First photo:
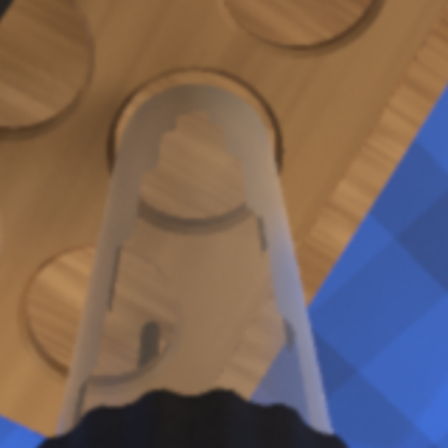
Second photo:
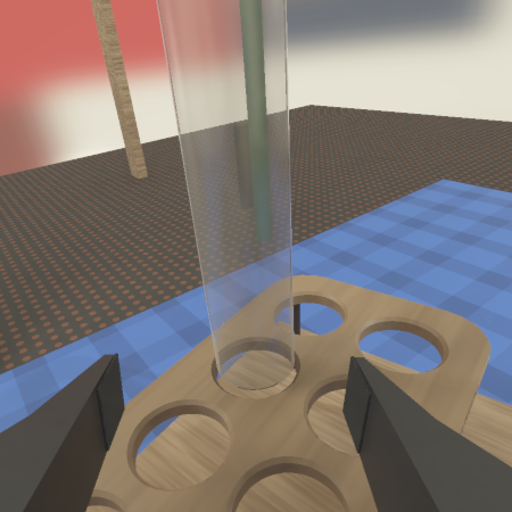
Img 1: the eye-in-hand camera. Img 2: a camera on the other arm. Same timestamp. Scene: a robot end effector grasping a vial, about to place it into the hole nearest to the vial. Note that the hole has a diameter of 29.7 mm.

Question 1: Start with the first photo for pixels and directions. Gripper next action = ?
Shift the vial 0.8 mm towards the camera. Then push it straight in.
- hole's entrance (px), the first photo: [194, 152]
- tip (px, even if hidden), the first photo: [195, 157]
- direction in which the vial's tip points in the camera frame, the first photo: [-0.01, -0.41, 0.91]
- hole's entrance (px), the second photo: [255, 365]
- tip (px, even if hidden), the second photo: [255, 363]
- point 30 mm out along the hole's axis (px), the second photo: [249, 295]
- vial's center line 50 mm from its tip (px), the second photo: [243, 237]
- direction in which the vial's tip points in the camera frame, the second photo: [0.09, 0.83, 0.55]
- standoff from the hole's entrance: 0.2 mm
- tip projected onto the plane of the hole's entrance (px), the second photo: [255, 363]
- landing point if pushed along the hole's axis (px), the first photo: [195, 157]
